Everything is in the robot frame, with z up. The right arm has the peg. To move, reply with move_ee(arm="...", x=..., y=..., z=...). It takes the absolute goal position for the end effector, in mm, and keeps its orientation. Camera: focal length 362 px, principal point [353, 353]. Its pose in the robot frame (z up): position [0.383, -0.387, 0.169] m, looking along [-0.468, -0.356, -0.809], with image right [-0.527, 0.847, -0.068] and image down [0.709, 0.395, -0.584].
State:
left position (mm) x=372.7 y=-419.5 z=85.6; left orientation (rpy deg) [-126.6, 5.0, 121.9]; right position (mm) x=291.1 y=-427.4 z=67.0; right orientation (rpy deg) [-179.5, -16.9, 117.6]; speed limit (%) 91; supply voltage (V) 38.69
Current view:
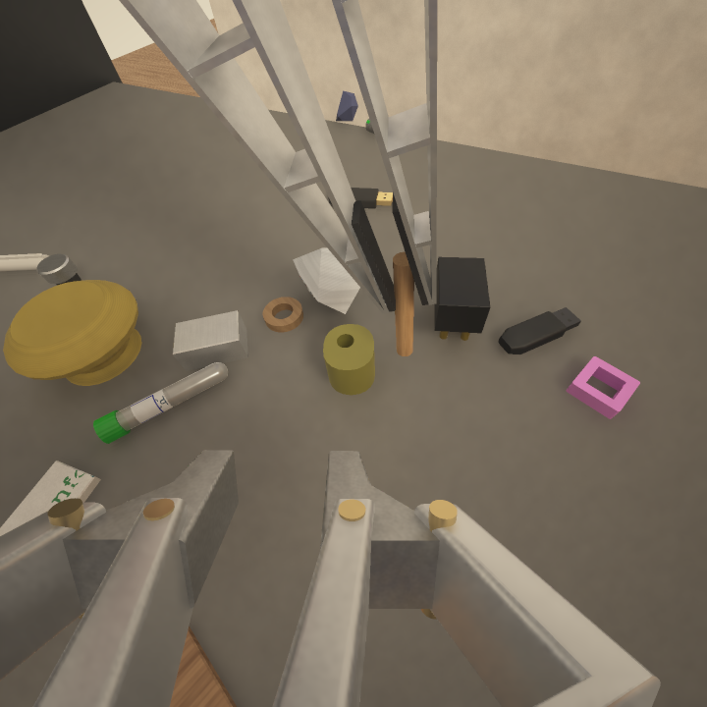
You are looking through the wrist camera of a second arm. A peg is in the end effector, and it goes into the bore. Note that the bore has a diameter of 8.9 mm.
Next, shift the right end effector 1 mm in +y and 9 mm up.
move_ee(arm="right", x=291.1, y=-426.4, z=76.0)
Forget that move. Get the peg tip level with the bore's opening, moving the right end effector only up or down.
move_ee(arm="right", x=291.1, y=-427.4, z=60.8)
